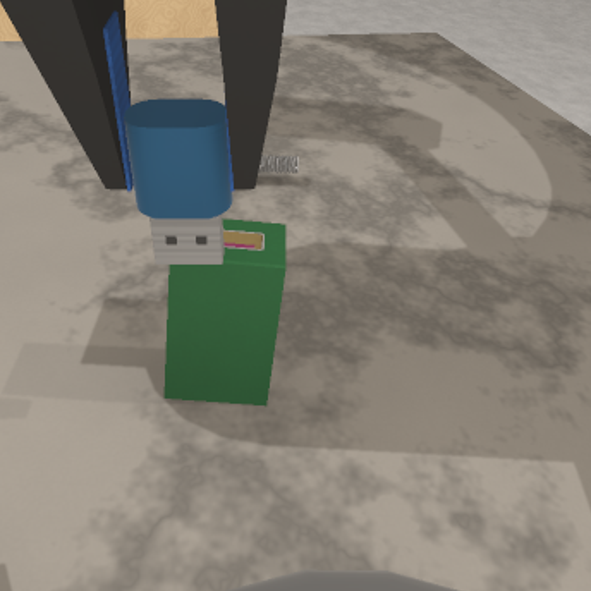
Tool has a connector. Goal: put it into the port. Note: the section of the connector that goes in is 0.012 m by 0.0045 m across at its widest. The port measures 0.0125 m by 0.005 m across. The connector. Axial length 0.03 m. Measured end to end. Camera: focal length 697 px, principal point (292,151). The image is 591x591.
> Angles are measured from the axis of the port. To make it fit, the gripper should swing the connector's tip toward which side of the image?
Left
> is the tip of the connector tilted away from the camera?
yes
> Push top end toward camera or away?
away
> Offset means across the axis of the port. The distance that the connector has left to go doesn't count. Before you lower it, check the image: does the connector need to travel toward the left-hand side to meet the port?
No
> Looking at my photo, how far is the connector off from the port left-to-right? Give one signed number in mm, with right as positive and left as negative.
-7.3 mm
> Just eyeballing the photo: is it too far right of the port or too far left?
It's too far left.
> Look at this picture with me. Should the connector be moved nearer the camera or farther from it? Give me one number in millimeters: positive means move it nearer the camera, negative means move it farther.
-9.7 mm
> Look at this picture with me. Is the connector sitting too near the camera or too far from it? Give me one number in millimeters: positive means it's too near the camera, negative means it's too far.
+9.7 mm
